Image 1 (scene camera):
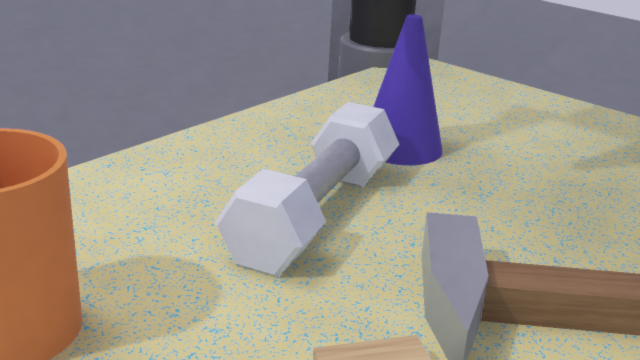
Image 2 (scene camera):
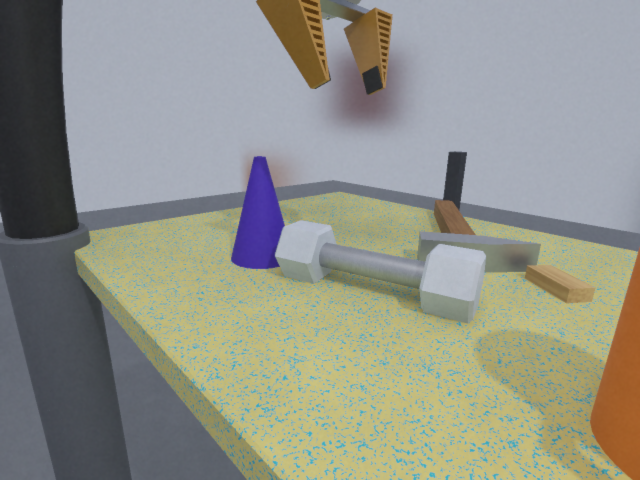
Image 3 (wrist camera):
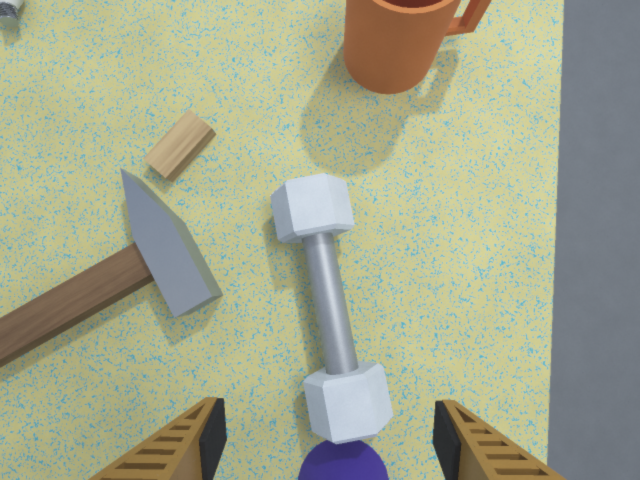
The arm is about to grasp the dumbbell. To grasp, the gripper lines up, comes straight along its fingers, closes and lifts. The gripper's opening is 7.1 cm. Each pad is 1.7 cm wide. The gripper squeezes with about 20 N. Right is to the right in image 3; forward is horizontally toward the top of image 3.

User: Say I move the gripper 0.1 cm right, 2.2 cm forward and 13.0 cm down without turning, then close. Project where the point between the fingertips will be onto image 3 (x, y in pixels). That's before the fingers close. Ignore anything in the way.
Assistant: (329, 319)

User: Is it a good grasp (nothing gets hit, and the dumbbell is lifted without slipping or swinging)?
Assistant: No

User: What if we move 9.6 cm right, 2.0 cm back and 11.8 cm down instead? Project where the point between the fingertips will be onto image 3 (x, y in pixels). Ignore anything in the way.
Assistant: (480, 389)

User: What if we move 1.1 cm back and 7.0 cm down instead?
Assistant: (329, 393)
